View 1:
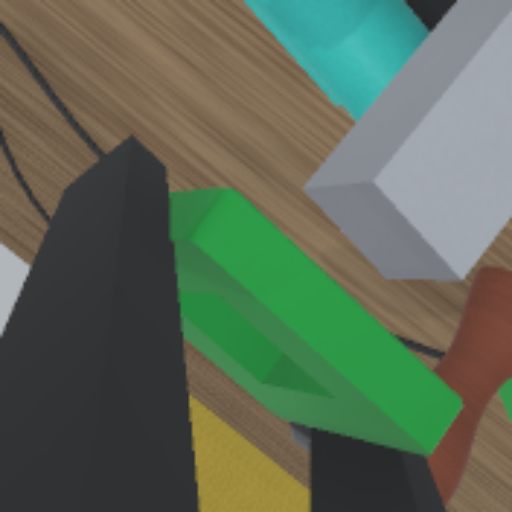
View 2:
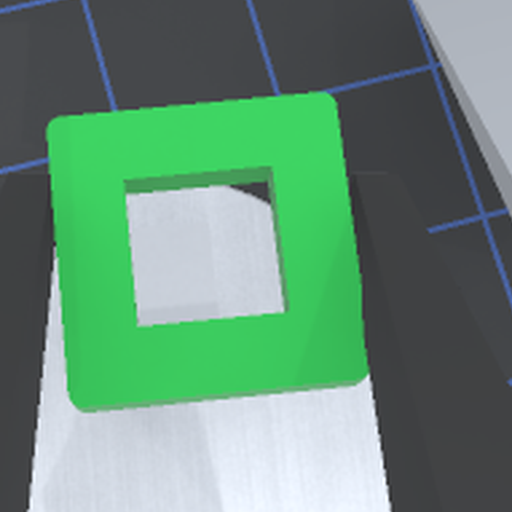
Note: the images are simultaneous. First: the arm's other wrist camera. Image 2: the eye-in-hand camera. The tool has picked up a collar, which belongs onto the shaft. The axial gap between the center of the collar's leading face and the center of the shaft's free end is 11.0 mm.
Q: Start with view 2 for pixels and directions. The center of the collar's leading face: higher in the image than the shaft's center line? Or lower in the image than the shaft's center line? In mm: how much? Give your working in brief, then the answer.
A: Leading end at x=204, y=257, shaft at x=156, y=283
Gap along the axis ≈ 11.0 mm
Pushed straight on, it lands at x=195, y=279
Its miss has a component of 4.8 px up in the image
Scale that way ≈ 9.28 px/mm
Offset = 4.8 / 9.28 = 0.5 mm
Answer: 0.5 mm higher

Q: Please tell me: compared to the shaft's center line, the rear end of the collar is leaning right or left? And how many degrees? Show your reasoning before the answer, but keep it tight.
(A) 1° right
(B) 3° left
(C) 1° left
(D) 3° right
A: Leading end at x=204, y=257
10 mm back along its center line: x=207, y=232
If it were straight, that would be at x=214, y=233
The difference has a component of 7.2 px left
At about 11.09 px/mm, that's 7.2 / 11.09 = 0.6 mm
Its rear end leans asin(0.6 / 10) = 3° that way, so its leading end points right
Answer: B

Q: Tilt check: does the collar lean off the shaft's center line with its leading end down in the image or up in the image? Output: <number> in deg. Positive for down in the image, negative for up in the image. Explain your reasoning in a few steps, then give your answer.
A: Leading end at x=204, y=257
10 mm back along its center line: x=207, y=232
If it were straight, that would be at x=214, y=233
The difference has a component of 1.1 px up in the image
At about 10.83 px/mm, that's 1.1 / 10.83 = 0.1 mm
Its rear end leans asin(0.1 / 10) = 1° that way, so its leading end points down in the image
Answer: 1

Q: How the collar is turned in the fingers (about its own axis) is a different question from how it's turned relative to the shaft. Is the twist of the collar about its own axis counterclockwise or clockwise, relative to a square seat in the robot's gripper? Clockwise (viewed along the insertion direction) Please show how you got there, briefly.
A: Across its leading end, its midline runs from x=61, y=271 to x=346, y=243
Square in the fingers, that would run from x=61, y=257 to x=347, y=257
So it's rolled about 6° counterclockwise
Answer: counterclockwise

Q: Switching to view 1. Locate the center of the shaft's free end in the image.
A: x=379, y=233

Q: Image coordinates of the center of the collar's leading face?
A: x=275, y=293

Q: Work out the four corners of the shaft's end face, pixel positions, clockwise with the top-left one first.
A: x=302, y=188, x=373, y=181, x=462, y=280, x=386, y=279

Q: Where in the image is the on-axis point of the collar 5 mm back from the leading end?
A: x=243, y=339

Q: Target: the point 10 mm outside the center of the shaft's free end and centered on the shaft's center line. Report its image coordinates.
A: x=313, y=316

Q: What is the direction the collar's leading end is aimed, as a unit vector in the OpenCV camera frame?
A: [0.58, -0.79, 0.21]

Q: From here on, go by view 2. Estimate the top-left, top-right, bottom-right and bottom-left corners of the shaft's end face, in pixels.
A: x=93, y=231, x=208, y=222, x=221, y=336, x=103, y=347

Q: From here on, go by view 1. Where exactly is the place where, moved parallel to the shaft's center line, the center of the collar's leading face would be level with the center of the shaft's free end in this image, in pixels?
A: x=350, y=201

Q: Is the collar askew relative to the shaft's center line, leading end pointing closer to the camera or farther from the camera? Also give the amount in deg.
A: 2° closer

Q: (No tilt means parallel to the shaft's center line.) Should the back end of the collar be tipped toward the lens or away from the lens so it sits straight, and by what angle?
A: Toward the lens, 2°
